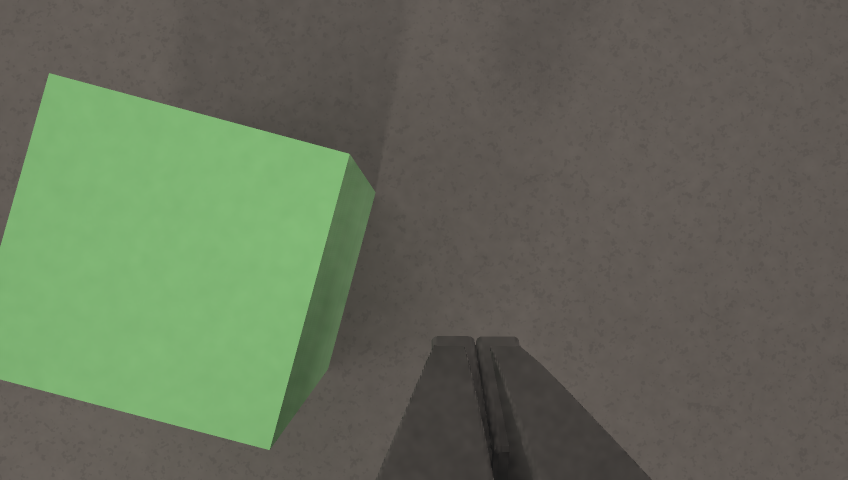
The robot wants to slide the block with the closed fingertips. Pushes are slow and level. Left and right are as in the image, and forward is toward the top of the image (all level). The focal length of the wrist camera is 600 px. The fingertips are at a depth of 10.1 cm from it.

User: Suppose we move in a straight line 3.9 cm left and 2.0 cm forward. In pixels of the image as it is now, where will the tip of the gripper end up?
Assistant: (242, 270)

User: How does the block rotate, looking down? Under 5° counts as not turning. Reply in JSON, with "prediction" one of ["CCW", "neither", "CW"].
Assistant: {"prediction": "neither"}

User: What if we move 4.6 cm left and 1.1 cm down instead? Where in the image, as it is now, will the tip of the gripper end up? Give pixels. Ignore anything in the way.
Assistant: (220, 373)

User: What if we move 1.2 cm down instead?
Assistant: (466, 369)

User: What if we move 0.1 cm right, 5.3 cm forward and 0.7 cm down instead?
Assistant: (474, 84)

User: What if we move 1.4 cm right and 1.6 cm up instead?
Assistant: (581, 411)

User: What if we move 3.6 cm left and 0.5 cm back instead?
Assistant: (259, 418)

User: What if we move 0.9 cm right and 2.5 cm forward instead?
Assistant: (528, 239)
